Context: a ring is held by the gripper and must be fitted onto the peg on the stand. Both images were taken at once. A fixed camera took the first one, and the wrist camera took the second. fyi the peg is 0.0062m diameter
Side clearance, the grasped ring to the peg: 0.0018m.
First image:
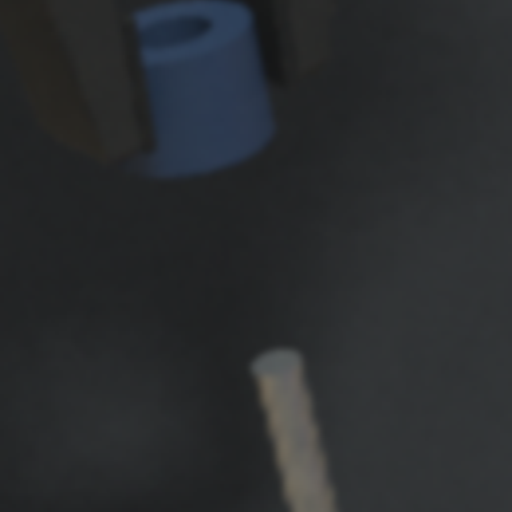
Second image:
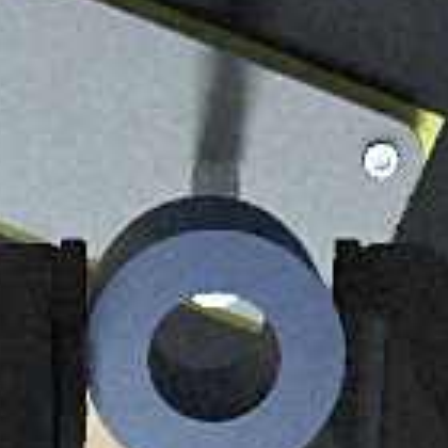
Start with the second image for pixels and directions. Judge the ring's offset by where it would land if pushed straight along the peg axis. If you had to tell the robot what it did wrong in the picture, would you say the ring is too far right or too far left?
I'd say it's too far left.

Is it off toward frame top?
Yes

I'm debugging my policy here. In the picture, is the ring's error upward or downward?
Upward

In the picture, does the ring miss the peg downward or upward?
It misses upward in the picture.

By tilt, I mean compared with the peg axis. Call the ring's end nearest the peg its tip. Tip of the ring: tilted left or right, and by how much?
Left by 3°
